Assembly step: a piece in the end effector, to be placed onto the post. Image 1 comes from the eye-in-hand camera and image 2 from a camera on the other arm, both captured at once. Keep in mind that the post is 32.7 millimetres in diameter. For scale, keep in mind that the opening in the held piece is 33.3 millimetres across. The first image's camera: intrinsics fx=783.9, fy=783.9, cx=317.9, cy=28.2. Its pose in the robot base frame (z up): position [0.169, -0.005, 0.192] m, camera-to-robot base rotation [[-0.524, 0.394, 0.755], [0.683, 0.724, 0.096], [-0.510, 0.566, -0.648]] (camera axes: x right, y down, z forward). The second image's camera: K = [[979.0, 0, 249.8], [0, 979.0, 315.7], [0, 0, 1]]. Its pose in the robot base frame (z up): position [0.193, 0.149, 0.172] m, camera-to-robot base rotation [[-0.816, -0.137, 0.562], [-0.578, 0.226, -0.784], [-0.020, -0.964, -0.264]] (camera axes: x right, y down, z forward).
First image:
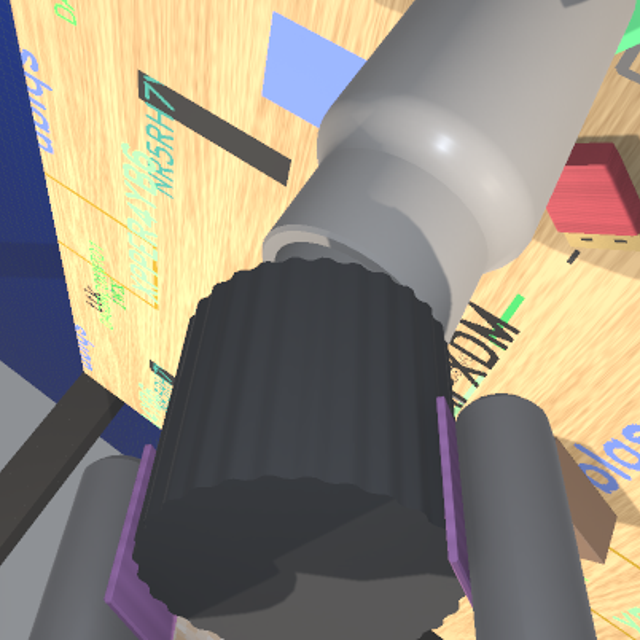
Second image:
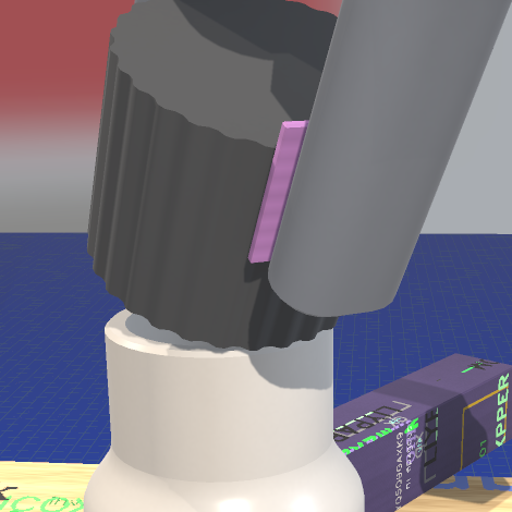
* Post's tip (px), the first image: (346, 303)
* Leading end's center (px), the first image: (316, 351)
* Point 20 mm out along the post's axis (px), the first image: (276, 416)
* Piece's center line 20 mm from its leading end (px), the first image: (306, 487)
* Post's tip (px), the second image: (219, 318)
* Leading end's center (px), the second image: (225, 253)
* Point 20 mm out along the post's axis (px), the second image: (214, 179)
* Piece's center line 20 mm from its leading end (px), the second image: (253, 132)
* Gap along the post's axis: 9.5 mm
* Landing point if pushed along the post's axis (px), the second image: (226, 319)
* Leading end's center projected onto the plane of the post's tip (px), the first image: (347, 300)
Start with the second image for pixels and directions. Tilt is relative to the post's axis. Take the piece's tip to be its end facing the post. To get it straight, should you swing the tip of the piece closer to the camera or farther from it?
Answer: closer
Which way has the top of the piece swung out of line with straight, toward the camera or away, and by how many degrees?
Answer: Toward the camera, 27°
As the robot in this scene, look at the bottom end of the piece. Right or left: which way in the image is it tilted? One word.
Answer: left
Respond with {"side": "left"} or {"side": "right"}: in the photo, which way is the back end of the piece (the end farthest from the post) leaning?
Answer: {"side": "right"}
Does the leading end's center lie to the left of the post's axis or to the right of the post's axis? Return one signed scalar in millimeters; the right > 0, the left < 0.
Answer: 1.1
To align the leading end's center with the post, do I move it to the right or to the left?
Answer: Left
